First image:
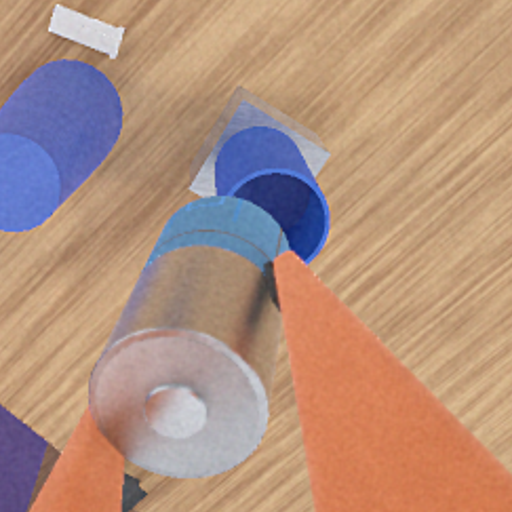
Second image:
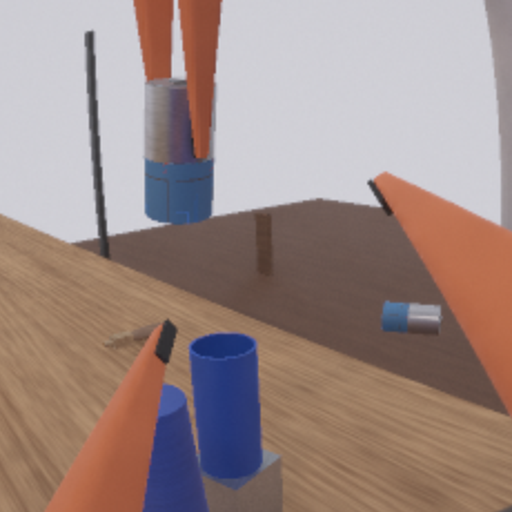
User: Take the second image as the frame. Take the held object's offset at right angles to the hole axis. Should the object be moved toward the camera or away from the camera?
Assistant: away from the camera

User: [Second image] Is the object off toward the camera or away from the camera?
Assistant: toward the camera

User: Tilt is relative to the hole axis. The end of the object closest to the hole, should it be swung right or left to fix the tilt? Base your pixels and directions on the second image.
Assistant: It should be swung right.

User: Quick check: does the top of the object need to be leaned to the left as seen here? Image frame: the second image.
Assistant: Yes.

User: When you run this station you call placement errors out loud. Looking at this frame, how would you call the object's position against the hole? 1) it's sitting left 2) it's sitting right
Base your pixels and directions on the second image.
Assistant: 1

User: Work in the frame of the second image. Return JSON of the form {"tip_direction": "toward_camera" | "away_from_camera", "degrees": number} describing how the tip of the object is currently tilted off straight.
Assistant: {"tip_direction": "away_from_camera", "degrees": 10}
